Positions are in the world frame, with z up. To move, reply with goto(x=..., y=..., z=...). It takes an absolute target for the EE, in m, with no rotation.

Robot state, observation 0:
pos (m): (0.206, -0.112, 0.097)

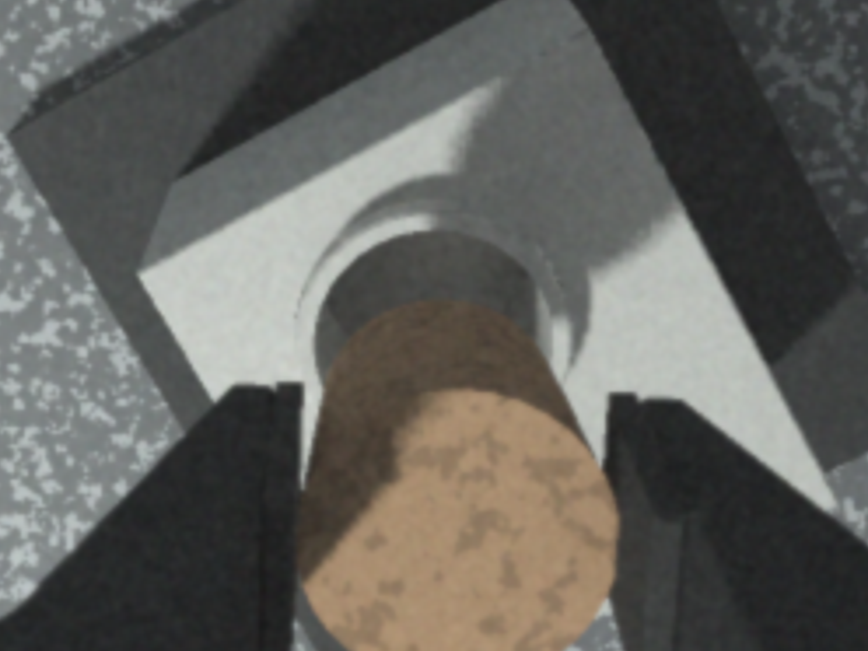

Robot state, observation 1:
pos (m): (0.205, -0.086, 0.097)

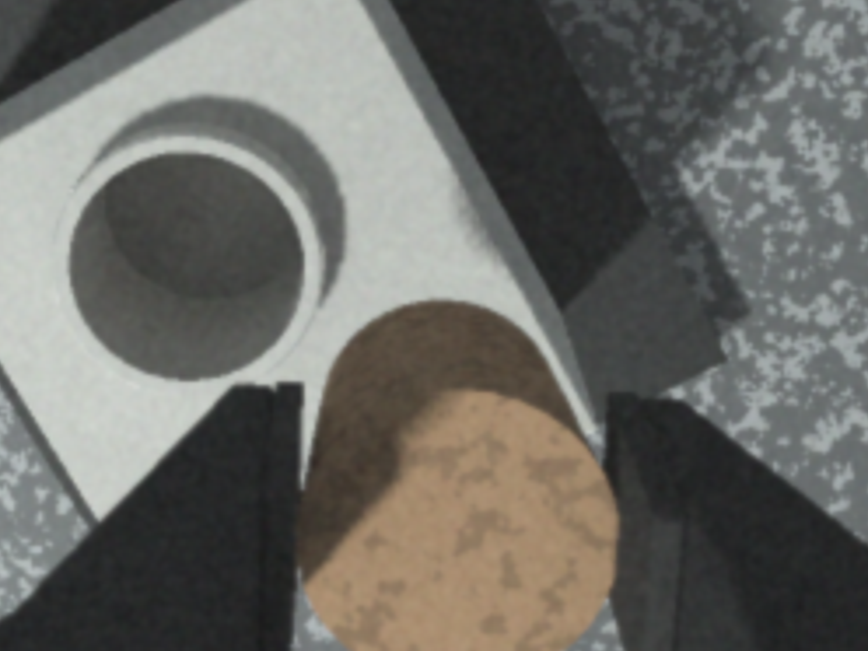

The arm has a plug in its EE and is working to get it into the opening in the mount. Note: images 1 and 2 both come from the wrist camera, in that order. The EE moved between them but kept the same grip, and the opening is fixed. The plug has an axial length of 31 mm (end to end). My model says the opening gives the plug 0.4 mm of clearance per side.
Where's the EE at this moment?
(0.205, -0.086, 0.097)
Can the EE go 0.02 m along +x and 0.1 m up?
goto(x=0.225, y=-0.086, z=0.197)
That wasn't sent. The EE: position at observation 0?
(0.206, -0.112, 0.097)
